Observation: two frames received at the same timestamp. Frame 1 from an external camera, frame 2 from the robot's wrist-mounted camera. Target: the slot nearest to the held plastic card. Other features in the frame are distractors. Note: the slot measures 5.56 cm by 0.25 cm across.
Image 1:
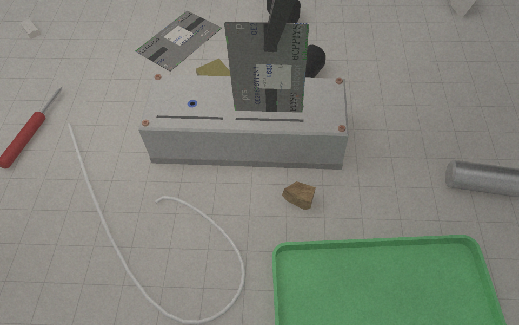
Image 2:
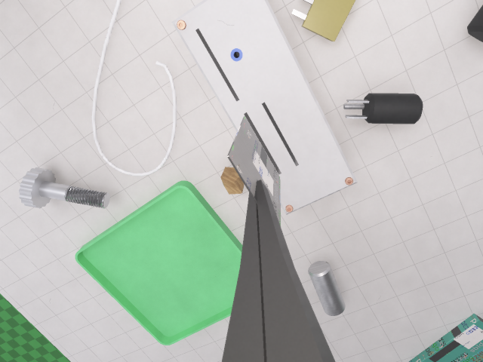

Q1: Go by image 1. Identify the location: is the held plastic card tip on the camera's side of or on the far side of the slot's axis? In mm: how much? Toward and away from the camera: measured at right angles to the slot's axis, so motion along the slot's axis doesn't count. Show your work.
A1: Image 1: tip at [268, 111], slot at [269, 119]
Image 2: tip at [262, 147], slot at [263, 144]
Let g be the gap along the axis, d the offset away from image 1's camera, and s the offset to the right in image 1
s ≈ -0.6 mm
In image 1 it looks 6.6 mm out along the axis: 0.64 g + 0.77 d = 6.6
In image 2 it looks 2.5 mm out along the axis: 0.3 g - 0.6 d + 0.75 s = 2.5
Solving: g = 10.1 mm, d = 0.1 mm
Final answer: far side, 0.1 mm
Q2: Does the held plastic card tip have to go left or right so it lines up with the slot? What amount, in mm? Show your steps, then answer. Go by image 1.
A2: Tip at [268, 111], slot at [269, 119]
Gap along the axis ≈ 10.3 mm
Pushed straight in, it lands at [268, 119]
Its miss has a component of 0.8 px left
Scale that way ≈ 1.22 px/mm
Offset = 0.8 / 1.22 = 0.7 mm
Final answer: right, 0.7 mm
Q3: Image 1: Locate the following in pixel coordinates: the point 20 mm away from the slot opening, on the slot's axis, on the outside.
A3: [269, 103]
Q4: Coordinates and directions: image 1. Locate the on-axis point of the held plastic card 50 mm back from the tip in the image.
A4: [267, 64]
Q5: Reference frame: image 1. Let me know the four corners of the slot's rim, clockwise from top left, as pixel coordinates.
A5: [235, 117], [303, 119], [303, 121], [235, 119]
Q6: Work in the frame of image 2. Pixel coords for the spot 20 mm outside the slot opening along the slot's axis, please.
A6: [262, 152]
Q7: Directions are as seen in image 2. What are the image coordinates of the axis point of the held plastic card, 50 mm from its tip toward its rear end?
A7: [259, 173]
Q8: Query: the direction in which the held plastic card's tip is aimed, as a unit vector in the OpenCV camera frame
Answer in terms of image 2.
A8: [0.08, -0.39, 0.92]
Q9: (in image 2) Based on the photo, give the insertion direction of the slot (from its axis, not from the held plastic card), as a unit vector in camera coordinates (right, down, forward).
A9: [0.08, -0.38, 0.92]
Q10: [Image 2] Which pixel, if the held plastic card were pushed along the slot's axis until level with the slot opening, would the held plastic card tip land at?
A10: [262, 143]
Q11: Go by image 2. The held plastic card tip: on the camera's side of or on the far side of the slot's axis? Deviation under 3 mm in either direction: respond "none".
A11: none
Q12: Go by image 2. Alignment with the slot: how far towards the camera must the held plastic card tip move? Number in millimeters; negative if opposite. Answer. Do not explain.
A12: -0.6
